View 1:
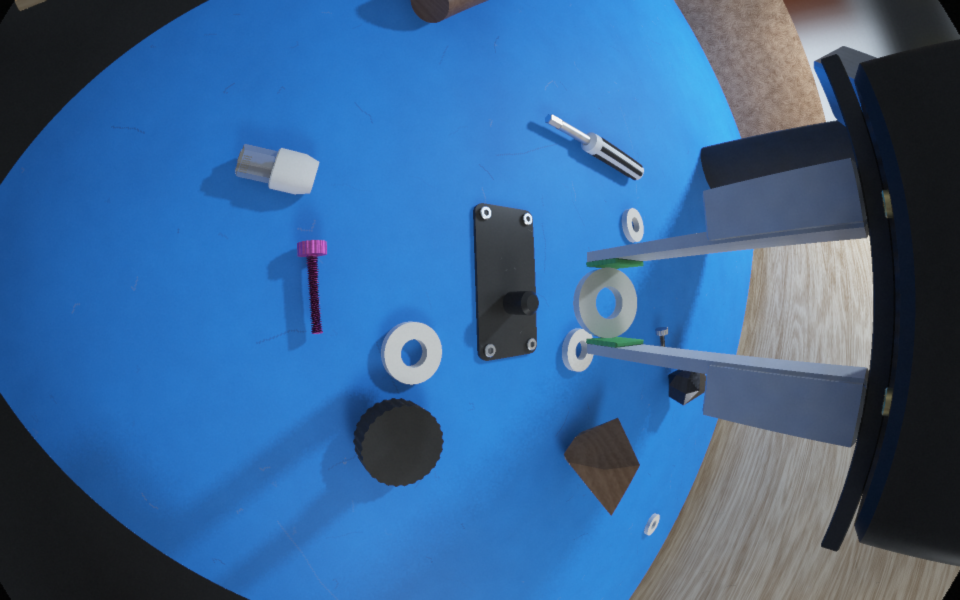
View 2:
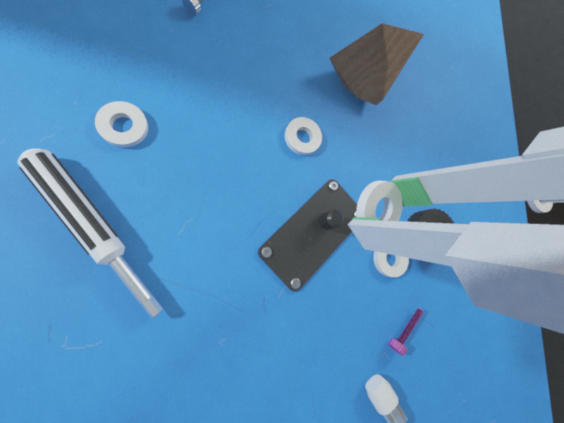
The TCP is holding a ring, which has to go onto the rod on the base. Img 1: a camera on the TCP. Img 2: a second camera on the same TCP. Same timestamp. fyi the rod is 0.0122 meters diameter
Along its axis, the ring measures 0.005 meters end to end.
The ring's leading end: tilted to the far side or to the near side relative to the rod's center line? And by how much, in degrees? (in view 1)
24 degrees to the far side

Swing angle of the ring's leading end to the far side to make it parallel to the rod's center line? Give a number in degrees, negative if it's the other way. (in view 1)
-24
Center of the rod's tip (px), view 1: (532, 303)
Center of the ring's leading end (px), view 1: (602, 302)
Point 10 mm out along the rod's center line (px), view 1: (547, 303)
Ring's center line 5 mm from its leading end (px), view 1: (609, 302)
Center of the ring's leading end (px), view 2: (375, 208)
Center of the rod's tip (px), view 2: (337, 218)
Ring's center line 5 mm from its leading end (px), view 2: (383, 209)
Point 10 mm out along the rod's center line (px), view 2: (344, 216)
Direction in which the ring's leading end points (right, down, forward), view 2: [-0.50, -0.17, 0.85]
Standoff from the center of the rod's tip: 41.6 mm
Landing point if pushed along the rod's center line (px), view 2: (336, 218)
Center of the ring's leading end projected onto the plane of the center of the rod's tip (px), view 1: (533, 302)
